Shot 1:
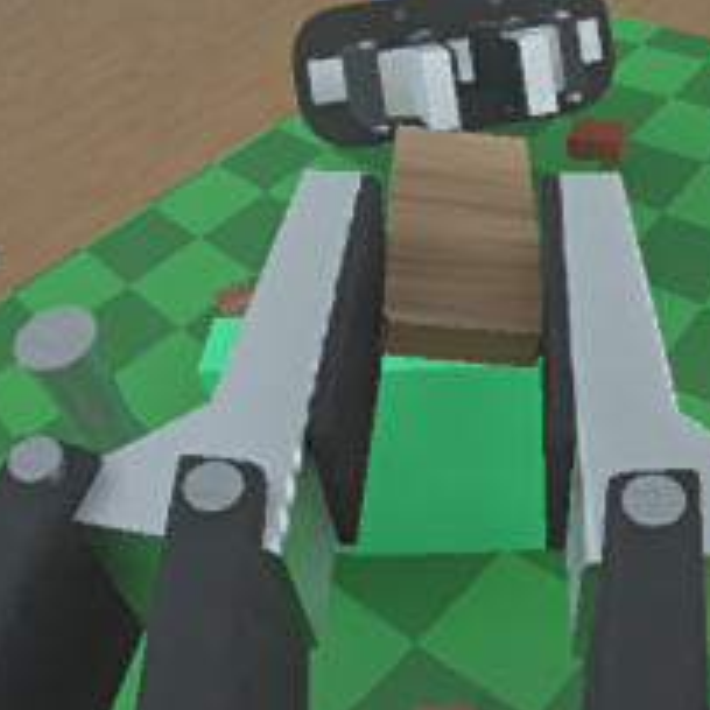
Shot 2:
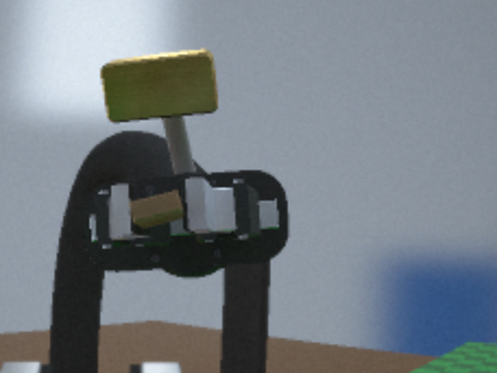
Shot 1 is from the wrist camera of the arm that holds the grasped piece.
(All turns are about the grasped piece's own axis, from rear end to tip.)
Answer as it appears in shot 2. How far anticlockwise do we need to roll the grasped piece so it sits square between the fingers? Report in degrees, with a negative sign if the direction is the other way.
-10
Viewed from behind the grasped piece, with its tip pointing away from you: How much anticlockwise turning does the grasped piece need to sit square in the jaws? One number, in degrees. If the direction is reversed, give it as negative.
+10
